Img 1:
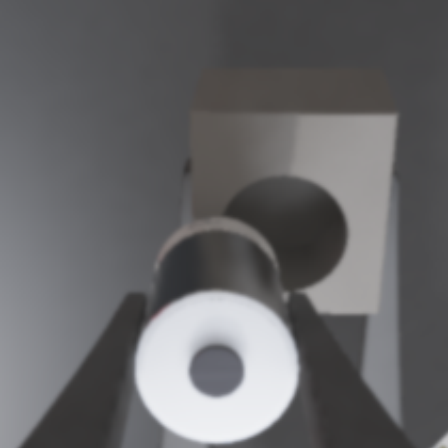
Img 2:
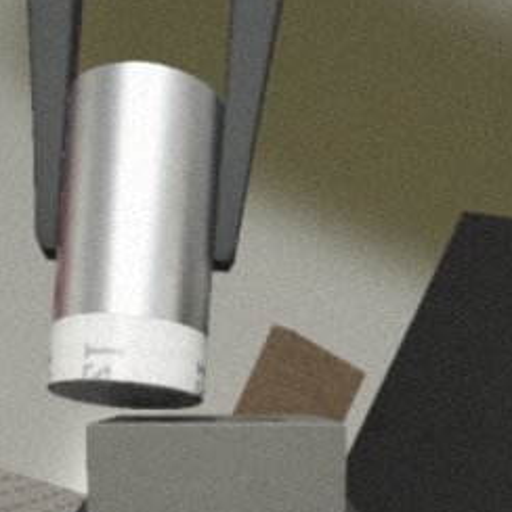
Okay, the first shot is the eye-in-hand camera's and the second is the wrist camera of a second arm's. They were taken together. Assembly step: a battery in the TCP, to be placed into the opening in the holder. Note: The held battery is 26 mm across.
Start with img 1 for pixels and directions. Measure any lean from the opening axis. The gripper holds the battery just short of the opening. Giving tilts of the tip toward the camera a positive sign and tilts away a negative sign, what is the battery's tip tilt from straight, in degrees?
-11°
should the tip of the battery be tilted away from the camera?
no
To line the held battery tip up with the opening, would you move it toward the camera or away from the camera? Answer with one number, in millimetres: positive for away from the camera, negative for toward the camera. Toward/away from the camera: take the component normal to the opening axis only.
-9
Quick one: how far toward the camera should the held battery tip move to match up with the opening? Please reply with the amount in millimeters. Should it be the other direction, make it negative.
9
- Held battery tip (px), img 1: (216, 276)
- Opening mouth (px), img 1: (283, 236)
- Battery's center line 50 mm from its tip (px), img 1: (216, 370)
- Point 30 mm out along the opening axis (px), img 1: (282, 307)
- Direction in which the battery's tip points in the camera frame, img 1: [0.00, -0.34, 0.94]
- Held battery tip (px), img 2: (125, 397)
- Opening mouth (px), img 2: (209, 419)
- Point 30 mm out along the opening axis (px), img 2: (209, 243)
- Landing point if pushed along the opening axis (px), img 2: (125, 420)
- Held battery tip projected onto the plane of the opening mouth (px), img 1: (217, 268)
